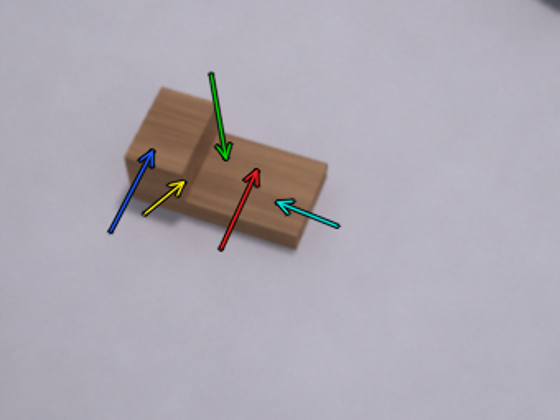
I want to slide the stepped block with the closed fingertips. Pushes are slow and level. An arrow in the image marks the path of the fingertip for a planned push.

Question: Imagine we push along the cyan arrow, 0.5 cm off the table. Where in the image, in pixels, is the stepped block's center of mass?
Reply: (208, 167)

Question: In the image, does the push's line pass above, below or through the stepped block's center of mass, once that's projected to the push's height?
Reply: Through it

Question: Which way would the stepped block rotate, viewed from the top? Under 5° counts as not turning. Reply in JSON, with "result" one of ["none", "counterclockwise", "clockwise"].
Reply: {"result": "none"}
